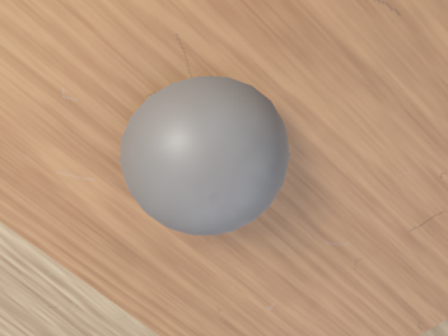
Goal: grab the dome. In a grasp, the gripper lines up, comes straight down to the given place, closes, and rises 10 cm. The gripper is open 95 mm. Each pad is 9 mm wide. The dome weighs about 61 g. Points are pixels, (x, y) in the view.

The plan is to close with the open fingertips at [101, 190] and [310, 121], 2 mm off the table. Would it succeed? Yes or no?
Yes
